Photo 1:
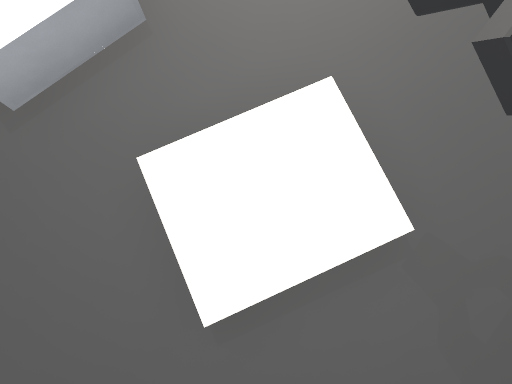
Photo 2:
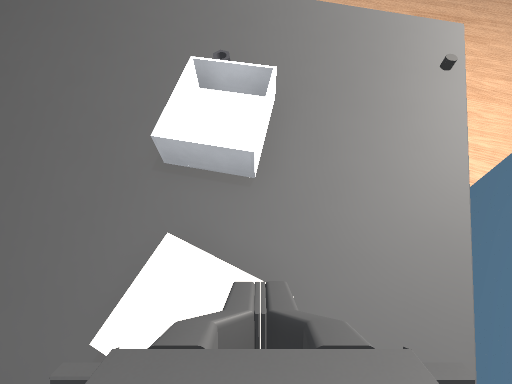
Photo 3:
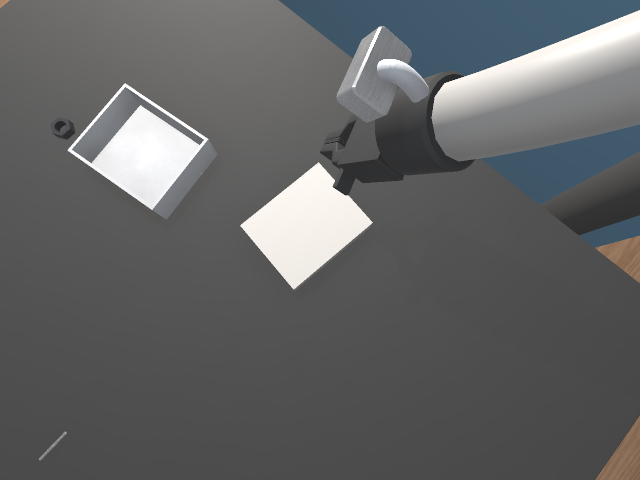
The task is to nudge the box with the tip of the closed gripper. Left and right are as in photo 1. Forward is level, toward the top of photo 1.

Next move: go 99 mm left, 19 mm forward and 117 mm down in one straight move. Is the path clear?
Yes
